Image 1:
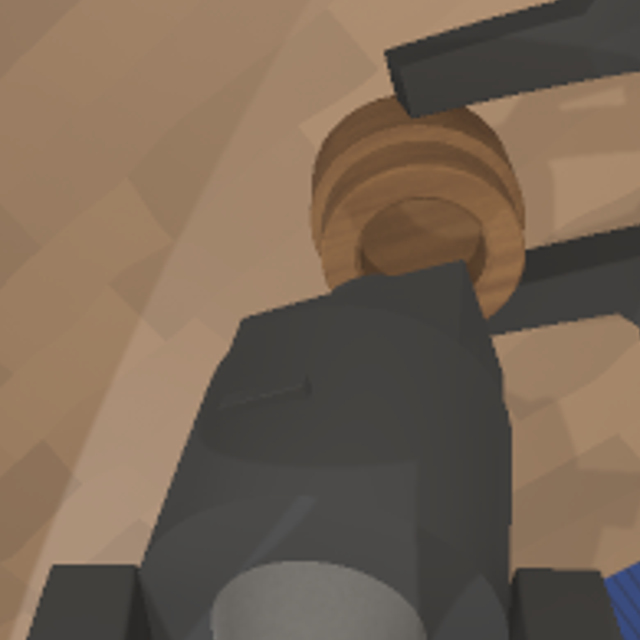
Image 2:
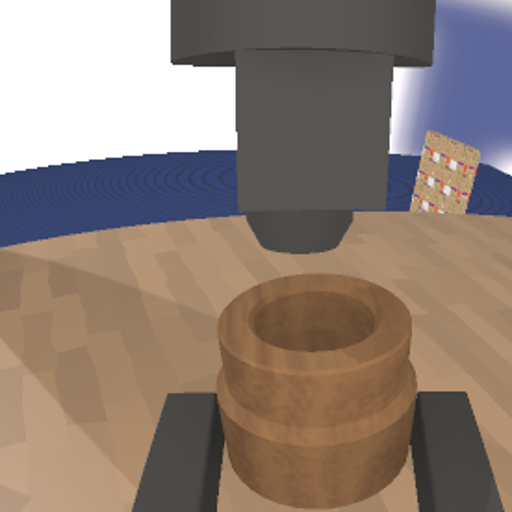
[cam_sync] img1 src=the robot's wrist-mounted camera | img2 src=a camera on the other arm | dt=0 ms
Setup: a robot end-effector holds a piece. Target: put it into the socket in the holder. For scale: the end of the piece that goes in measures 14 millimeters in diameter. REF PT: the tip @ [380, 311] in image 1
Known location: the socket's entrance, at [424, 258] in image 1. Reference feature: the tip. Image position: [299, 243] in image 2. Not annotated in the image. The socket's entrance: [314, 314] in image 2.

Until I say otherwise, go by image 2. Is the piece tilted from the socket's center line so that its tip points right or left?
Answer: left
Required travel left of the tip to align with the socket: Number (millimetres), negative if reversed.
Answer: -1.6
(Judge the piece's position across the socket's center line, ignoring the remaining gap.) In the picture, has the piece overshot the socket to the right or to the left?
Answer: It has overshot to the left.
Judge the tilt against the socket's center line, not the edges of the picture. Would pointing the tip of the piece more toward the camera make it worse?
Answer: Yes
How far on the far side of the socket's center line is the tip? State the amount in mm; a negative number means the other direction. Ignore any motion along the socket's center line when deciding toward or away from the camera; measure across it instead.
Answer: +6.4
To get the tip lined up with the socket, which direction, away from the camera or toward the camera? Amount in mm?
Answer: toward, 6.4 mm
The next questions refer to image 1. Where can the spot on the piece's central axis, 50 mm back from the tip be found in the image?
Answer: [318, 633]
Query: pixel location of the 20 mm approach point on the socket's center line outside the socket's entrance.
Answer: [437, 347]
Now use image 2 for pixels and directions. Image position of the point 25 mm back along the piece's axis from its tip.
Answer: [301, 56]
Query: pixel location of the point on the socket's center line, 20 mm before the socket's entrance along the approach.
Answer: [309, 166]
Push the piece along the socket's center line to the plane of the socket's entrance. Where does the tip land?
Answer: [301, 292]
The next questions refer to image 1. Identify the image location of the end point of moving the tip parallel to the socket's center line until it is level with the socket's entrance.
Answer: [377, 279]
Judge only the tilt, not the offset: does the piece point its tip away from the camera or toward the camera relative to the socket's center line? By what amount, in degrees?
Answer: away, 2°
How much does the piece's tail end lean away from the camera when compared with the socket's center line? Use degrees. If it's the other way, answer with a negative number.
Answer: -2
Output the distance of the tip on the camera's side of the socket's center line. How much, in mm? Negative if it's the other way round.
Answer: -2.5
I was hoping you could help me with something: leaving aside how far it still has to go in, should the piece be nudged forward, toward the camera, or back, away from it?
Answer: forward
